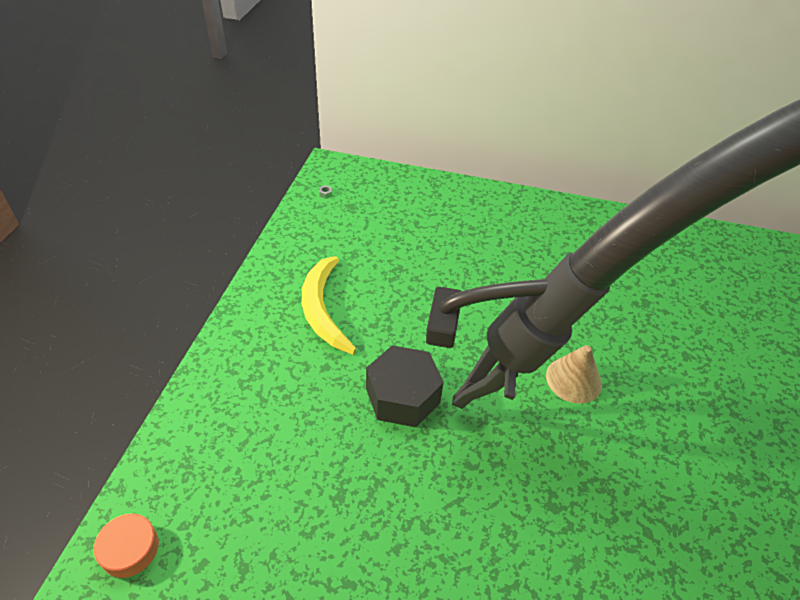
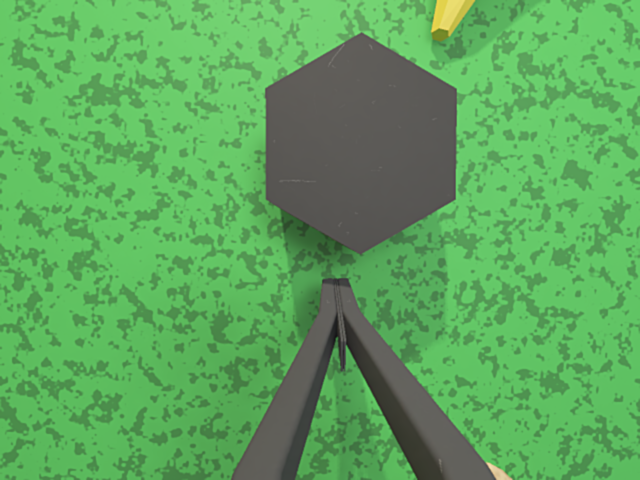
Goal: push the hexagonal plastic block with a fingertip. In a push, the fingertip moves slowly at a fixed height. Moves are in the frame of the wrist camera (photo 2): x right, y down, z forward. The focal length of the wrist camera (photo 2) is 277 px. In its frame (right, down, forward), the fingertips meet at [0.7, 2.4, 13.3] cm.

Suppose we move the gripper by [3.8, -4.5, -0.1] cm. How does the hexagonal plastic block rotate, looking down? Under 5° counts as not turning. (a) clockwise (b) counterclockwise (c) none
b
